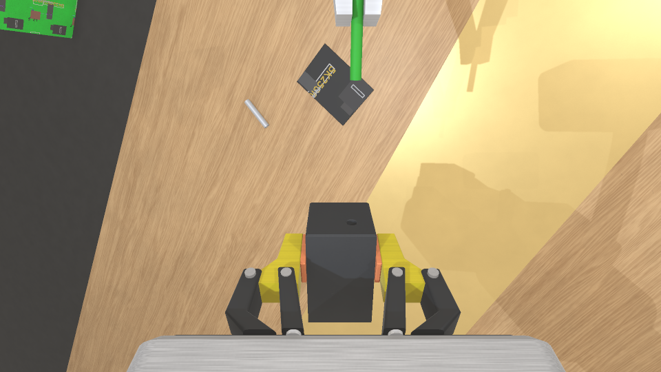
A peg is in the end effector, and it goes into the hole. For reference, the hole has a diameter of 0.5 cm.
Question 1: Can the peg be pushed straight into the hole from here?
Yes. It's lined up and straight, so push it straight in.

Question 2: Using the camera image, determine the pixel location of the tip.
(355, 79)

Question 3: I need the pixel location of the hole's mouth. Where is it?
(351, 222)

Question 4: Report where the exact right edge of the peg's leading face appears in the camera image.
(361, 79)

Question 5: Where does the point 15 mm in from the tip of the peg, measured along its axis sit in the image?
(356, 38)

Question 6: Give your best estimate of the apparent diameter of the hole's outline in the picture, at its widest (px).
11

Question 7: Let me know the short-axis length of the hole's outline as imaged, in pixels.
5

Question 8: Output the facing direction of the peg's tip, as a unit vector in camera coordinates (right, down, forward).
[0.00, 0.92, 0.39]

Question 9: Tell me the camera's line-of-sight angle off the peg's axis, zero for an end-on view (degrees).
85.0

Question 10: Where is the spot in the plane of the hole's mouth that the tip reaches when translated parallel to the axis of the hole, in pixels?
(351, 222)
